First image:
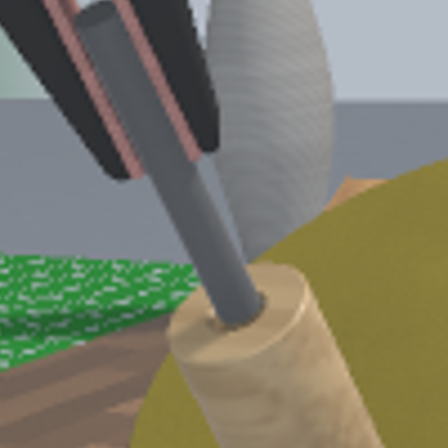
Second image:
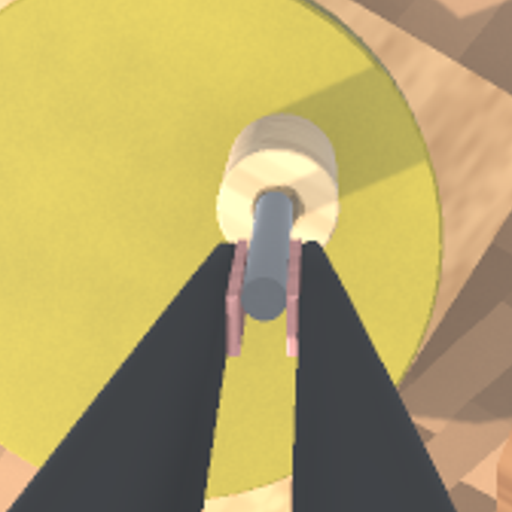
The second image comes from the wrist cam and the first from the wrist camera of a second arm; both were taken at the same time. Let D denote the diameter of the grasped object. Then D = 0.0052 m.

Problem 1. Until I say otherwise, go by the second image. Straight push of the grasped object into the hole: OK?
Yes. It's lined up and straight, so slide it straight in.
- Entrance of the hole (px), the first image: (236, 310)
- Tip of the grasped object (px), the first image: (239, 308)
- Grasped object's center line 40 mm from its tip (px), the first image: (98, 17)
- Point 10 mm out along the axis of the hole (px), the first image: (203, 243)
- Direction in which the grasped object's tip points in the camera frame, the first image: [0.34, 0.73, 0.59]
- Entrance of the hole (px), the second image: (278, 209)
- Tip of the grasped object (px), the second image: (274, 209)
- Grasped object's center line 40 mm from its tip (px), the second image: (264, 297)
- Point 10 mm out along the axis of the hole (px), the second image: (276, 228)
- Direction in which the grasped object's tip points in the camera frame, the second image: [-0.02, -0.26, 0.96]
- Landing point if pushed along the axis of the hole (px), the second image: (274, 209)
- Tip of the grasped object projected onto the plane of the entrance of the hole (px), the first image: (240, 309)
